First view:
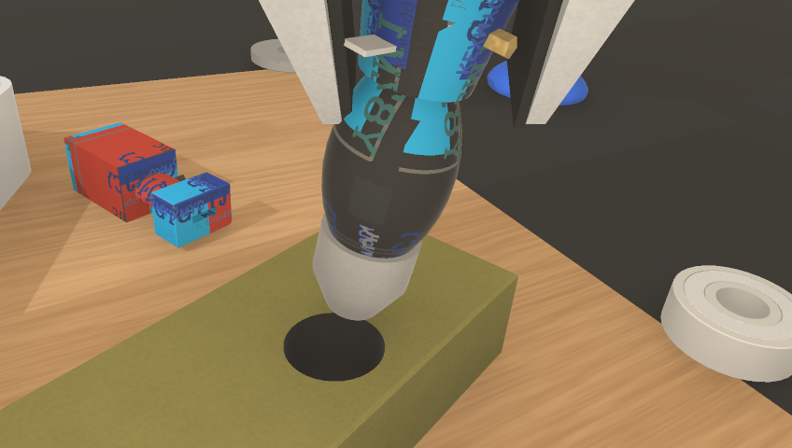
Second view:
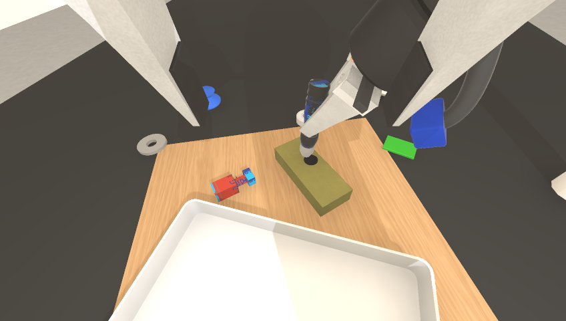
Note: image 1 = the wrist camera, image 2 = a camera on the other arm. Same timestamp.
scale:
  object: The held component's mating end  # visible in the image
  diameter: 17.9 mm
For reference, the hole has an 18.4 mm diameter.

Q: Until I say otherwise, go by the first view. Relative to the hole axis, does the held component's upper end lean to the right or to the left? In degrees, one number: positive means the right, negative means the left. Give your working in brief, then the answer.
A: Bottom at [352, 300]
50 mm back along its center line: [422, 49]
If it were straight, that would be at [369, 34]
The difference has a component of 53.1 px to the right
At about 6.75 px/mm, that's 53.1 / 6.75 = 7.9 mm
Its upper end leans asin(7.9 / 50) = 9° that way, so its bottom points to the left
Answer: +9

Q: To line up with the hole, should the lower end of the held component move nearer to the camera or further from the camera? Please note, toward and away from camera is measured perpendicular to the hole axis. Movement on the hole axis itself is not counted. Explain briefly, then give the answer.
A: The first view: bottom at [352, 300], hole at [334, 344]
The second view: bottom at [305, 154], hole at [310, 159]
Let g be the gap along the axis, d the offset away from the first view's camera, and s the offset to the right in the first view
s ≈ 2.9 mm
In the first view it looks 8.2 mm out along the axis: 0.75 g + 0.66 d - 0.01 s = 8.2
In the second view it looks -7.2 mm across the axis (right is positive): -0.98 d + 0.21 s = -7.2
Solving: g = 4.0 mm, d = 8.0 mm
Answer: Nearer

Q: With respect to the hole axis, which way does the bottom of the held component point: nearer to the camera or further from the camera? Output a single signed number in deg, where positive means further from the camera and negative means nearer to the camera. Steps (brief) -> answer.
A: If it were straight, the held component would be seen about 52° from end-on
It's seen about 49° from end-on
Its upper end leans 52 - 49 = 3° nearer to the camera, so its bottom points further from the camera
Answer: +3
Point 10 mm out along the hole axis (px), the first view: [336, 300]
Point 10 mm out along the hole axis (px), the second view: [311, 154]
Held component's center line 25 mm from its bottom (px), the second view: [308, 139]
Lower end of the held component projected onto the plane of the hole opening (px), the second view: [305, 156]
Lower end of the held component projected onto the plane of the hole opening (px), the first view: [351, 317]
